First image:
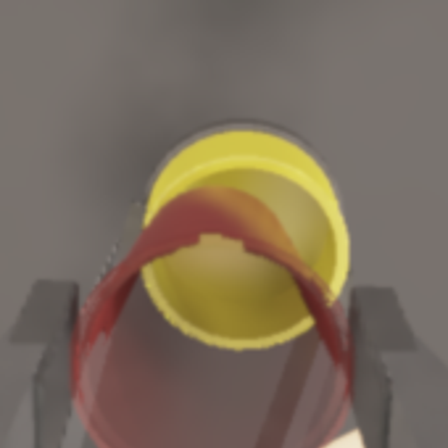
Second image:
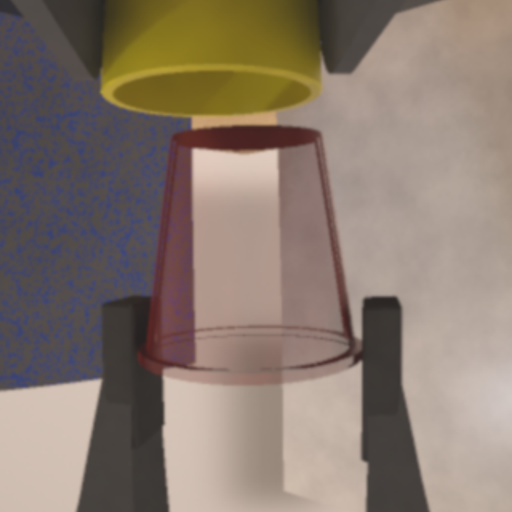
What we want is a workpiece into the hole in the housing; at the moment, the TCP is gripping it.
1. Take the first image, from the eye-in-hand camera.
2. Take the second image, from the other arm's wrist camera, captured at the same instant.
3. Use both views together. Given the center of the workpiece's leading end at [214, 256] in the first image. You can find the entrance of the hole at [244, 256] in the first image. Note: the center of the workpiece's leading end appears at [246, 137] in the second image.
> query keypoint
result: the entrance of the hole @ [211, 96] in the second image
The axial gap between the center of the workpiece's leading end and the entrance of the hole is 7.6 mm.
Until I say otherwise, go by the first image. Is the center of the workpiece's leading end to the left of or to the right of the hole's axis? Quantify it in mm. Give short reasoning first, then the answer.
Leading end at [214, 256], hole at [244, 256]
Gap along the axis ≈ 7.6 mm
Pushed straight in, it lands at [214, 241]
Its miss has a component of 28.9 px left
Scale that way ≈ 5.0 px/mm
Offset = 28.9 / 5.0 = 5.8 mm
So: Left, 5.8 mm
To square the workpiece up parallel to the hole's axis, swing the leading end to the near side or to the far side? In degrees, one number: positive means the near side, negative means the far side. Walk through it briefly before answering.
If it were straight, the workpiece would be seen about 24° from end-on
It's seen about 24° from end-on
Its tail end leans 24 - 24 = 0°
So: 0
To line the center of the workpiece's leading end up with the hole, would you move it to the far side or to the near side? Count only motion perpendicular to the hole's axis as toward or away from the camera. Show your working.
The first image: leading end at [214, 256], hole at [244, 256]
The second image: leading end at [246, 137], hole at [211, 96]
Let g be the gap along the axis, d the offset away from the first image's camera, and s the offset to the right in the first image
s ≈ -5.8 mm
In the first image it looks -0.2 mm out along the axis: 0.41 g + 0.91 d + 0.04 s = -0.2
In the second image it looks 7.7 mm out along the axis: 0.98 g - 0.21 d + 0.07 s = 7.7
Solving: g = 7.6 mm, d = -3.4 mm
So: Far side
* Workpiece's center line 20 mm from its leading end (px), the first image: [213, 304]
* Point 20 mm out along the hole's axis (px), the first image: [246, 302]
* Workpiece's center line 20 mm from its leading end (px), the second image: [248, 242]
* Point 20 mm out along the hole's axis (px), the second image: [213, 202]
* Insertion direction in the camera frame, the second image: [-0.02, -0.99, 0.17]
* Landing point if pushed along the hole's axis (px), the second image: [245, 98]
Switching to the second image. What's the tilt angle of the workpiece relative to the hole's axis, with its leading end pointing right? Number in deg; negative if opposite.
0
